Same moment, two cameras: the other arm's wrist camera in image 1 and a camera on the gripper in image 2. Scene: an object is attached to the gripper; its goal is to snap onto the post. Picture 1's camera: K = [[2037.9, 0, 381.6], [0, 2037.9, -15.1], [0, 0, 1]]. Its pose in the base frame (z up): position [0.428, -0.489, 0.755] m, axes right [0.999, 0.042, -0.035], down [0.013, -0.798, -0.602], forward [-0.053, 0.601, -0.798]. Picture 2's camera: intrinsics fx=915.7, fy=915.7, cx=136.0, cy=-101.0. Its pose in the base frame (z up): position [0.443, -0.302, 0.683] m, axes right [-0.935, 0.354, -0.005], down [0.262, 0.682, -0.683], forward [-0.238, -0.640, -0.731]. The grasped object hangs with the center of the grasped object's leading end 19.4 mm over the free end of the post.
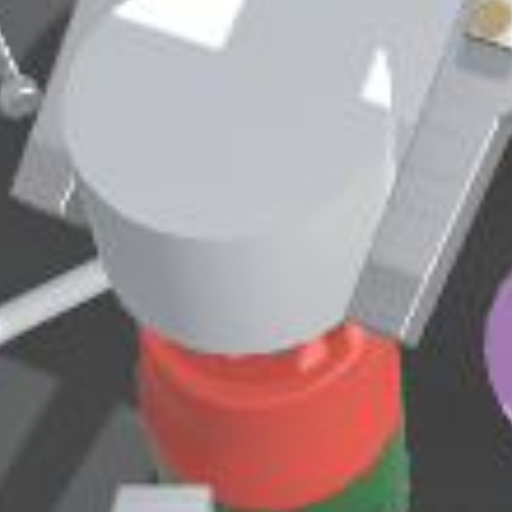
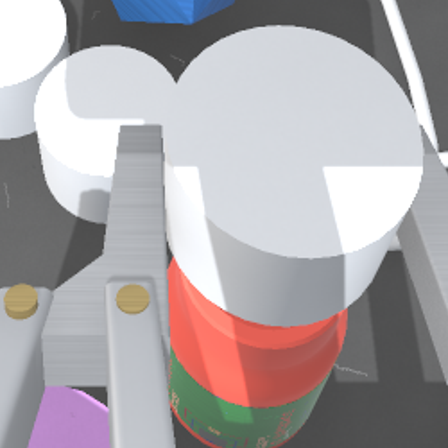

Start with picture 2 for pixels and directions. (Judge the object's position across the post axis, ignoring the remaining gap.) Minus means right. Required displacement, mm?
-0.6 mm
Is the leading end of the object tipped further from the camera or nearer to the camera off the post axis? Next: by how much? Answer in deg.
0°
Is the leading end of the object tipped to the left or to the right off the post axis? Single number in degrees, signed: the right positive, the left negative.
0
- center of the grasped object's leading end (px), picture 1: [247, 220]
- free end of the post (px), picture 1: [254, 293]
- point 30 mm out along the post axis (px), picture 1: [234, 176]
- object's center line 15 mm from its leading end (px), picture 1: [236, 156]
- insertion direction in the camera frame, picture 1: [0.03, 0.60, 0.80]
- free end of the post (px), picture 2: [265, 254]
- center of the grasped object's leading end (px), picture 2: [272, 210]
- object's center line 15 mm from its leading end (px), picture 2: [283, 170]
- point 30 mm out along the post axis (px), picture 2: [283, 181]
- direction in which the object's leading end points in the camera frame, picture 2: [0.00, 0.68, 0.73]
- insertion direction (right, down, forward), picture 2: [0.01, 0.68, 0.73]
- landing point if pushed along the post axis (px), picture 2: [262, 255]
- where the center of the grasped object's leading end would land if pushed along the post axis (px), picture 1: [260, 293]
